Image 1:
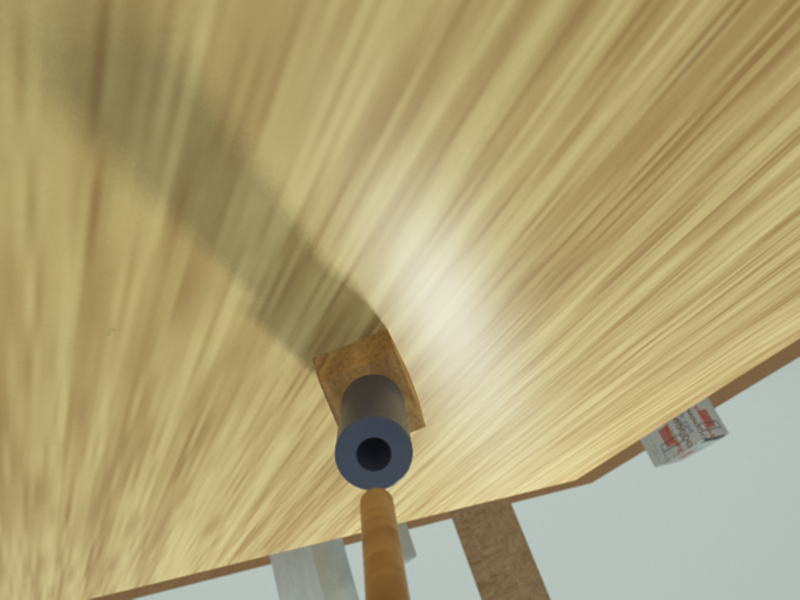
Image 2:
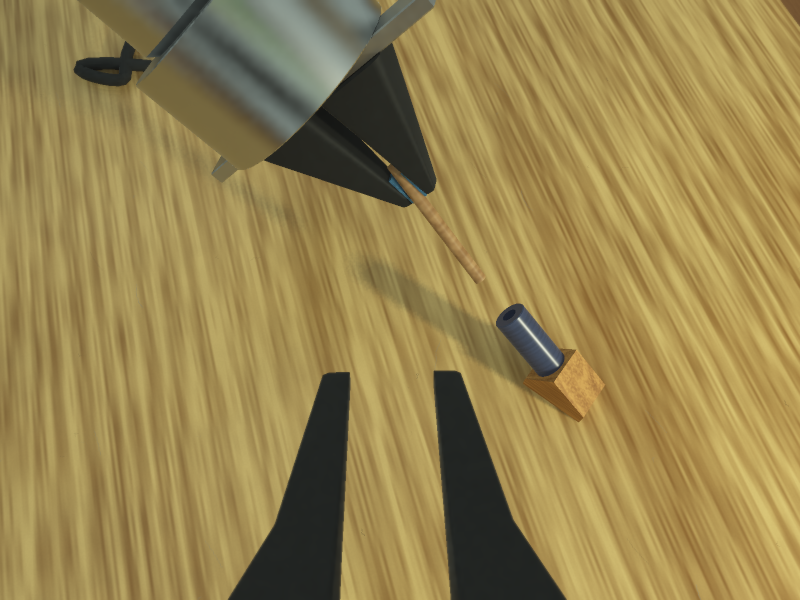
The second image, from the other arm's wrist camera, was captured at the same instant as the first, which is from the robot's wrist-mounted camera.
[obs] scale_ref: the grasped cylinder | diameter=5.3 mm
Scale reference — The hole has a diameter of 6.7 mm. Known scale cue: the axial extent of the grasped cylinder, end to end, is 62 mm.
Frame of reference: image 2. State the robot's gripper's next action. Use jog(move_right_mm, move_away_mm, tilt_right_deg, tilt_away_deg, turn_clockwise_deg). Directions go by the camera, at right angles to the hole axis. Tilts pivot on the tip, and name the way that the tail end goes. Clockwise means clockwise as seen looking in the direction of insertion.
jog(-0.3, 0.0, -2, 0, 0)
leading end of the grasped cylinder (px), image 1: (376, 503)
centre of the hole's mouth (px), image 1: (373, 454)
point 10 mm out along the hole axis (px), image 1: (374, 475)
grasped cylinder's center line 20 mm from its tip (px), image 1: (384, 574)
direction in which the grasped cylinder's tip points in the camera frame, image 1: [-0.08, -0.15, 0.99]
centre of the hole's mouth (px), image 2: (509, 315)
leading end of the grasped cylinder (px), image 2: (480, 279)
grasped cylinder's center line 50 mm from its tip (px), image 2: (410, 187)
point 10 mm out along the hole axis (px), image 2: (495, 298)
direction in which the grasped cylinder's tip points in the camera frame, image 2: [0.60, 0.72, 0.34]
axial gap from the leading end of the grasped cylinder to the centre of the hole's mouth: 21.4 mm
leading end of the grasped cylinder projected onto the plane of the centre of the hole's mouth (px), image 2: (509, 314)
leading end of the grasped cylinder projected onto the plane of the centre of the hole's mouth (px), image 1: (375, 454)
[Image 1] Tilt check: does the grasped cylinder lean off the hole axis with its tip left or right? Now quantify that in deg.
left, 2°
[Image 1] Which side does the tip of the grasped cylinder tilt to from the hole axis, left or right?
left
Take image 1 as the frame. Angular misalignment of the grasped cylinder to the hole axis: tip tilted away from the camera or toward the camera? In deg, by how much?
toward, 1°
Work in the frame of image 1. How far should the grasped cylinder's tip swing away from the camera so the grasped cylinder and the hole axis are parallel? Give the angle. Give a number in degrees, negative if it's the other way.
1
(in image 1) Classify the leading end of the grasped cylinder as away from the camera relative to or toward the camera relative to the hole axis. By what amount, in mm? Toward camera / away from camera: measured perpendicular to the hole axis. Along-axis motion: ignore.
0.0 mm
